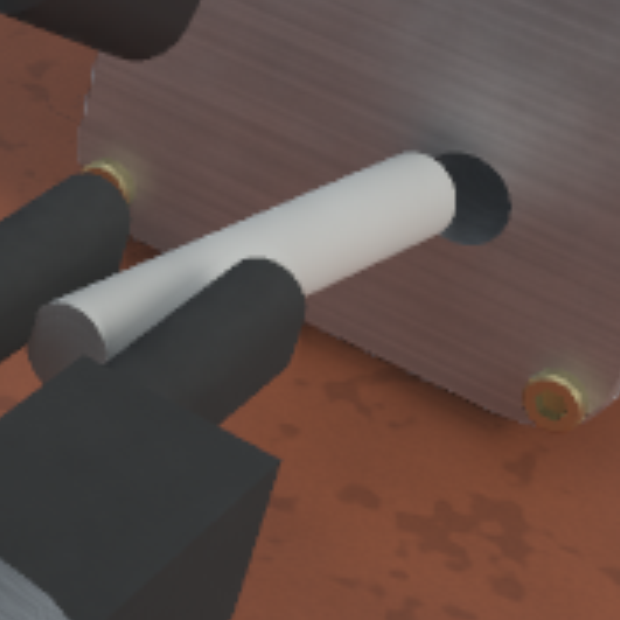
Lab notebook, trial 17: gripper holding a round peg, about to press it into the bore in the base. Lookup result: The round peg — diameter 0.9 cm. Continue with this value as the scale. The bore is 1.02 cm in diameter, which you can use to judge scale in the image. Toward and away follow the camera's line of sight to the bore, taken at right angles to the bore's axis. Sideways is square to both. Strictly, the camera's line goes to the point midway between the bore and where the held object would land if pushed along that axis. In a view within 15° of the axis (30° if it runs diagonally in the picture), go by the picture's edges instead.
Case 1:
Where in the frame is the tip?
(416, 194)
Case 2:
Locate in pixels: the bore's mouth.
(462, 199)
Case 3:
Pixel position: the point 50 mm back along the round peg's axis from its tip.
(121, 327)
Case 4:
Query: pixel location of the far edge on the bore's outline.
(429, 226)
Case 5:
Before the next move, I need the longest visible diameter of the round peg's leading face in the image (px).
89 px
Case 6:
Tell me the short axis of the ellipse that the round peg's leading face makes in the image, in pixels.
74 px
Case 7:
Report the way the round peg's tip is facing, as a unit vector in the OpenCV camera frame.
[0.71, -0.22, 0.67]
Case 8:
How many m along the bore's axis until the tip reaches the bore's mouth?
0.004 m
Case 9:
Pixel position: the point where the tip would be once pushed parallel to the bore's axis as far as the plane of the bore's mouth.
(430, 183)
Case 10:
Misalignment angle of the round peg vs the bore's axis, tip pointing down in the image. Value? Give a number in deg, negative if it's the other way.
8
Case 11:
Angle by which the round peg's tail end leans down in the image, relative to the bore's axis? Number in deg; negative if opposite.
-8
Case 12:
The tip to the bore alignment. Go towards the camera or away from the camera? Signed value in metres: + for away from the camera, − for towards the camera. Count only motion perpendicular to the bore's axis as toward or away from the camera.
-0.002
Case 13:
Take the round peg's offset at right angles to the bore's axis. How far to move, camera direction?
2 mm toward the camera.
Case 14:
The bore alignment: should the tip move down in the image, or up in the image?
down
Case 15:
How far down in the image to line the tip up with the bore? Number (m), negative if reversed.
0.003
